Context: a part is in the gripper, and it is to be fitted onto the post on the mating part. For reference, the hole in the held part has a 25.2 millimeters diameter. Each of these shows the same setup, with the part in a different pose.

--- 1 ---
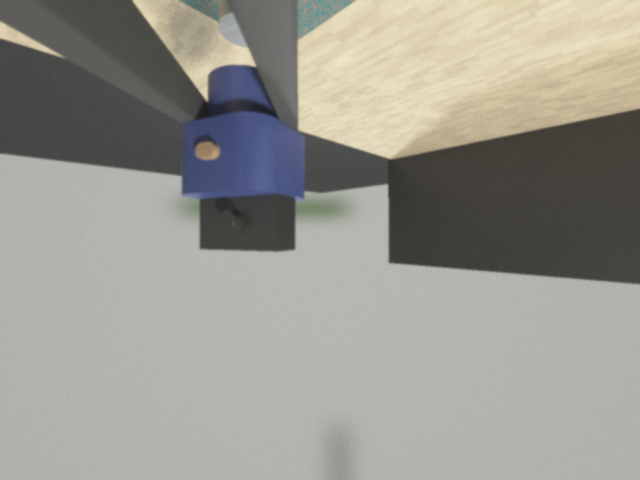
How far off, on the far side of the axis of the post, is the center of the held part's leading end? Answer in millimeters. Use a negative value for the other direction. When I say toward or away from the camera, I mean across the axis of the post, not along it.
0.0
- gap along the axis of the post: 24.8 mm

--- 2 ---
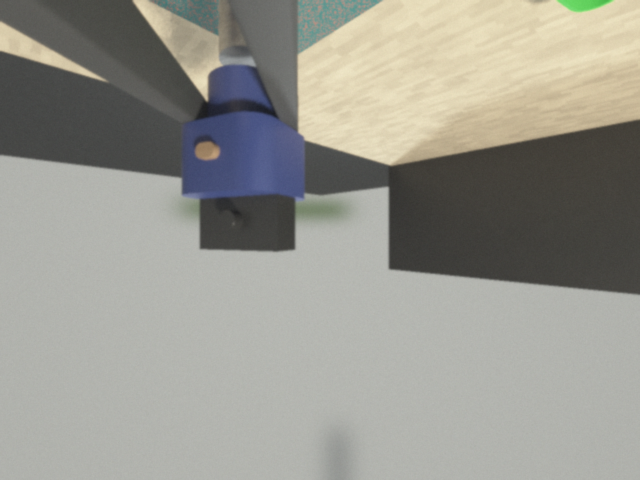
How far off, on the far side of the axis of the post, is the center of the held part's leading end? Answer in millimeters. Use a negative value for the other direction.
0.0
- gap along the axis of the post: 10.5 mm

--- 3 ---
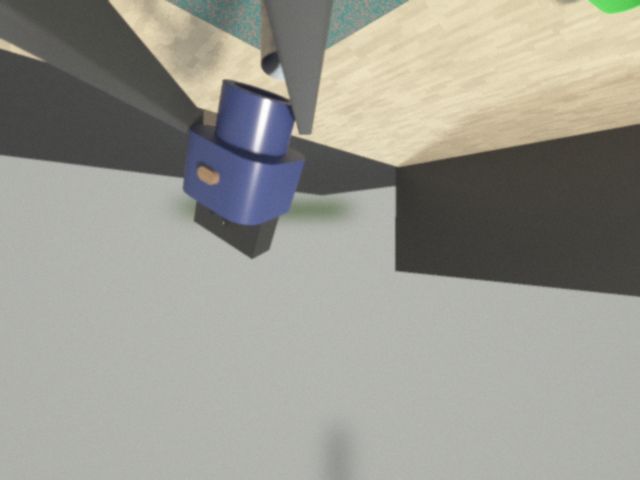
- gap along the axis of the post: 11.4 mm

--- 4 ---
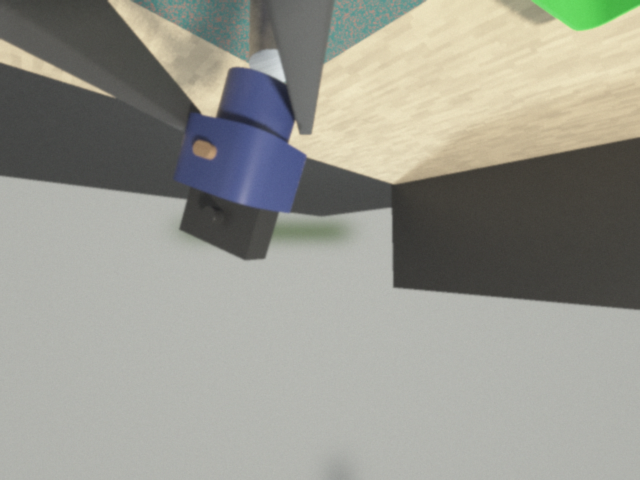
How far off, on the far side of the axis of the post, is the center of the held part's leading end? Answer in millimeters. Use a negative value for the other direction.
-5.9
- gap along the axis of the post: 13.9 mm
